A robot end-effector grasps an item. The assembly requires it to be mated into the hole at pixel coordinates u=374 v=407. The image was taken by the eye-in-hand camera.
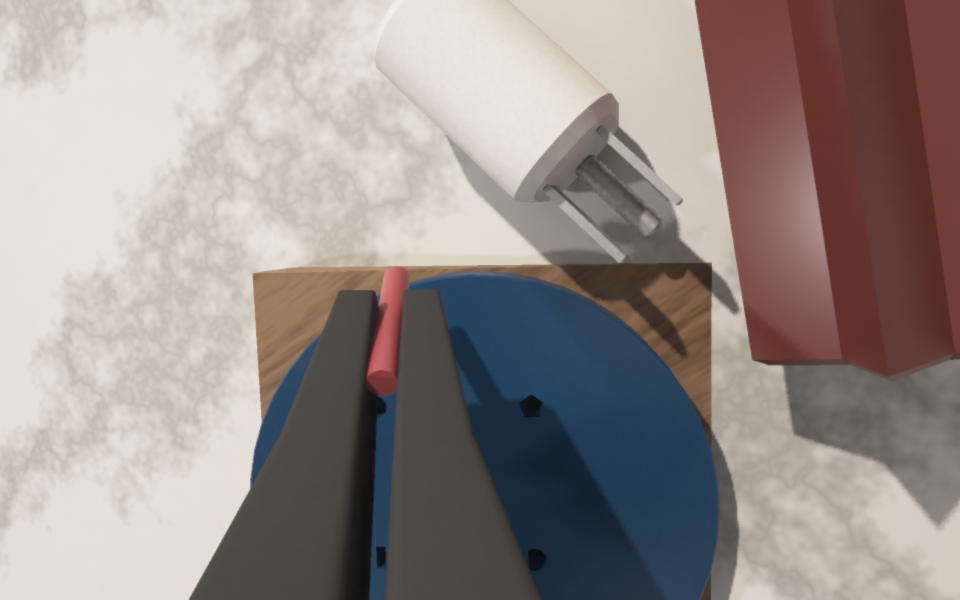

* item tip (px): (396, 276)
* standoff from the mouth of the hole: 12 mm
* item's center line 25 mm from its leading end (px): (384, 364)
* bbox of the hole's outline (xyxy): [362, 395, 386, 419]

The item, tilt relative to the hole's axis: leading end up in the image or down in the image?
up

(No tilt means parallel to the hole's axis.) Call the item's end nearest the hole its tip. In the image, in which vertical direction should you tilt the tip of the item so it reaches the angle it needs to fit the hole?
Down

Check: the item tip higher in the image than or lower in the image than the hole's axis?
higher

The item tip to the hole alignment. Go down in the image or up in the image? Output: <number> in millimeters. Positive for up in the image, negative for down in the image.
-26
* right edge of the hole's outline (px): (386, 407)

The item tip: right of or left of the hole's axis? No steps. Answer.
right

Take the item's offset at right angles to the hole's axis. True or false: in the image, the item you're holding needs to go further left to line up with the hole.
True
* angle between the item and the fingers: 26°

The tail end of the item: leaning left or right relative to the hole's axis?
right

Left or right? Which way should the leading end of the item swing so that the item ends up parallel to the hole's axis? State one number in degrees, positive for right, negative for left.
7
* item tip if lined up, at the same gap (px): (358, 425)
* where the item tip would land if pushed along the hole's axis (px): (409, 271)
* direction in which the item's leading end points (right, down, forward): [-0.03, -0.50, 0.86]
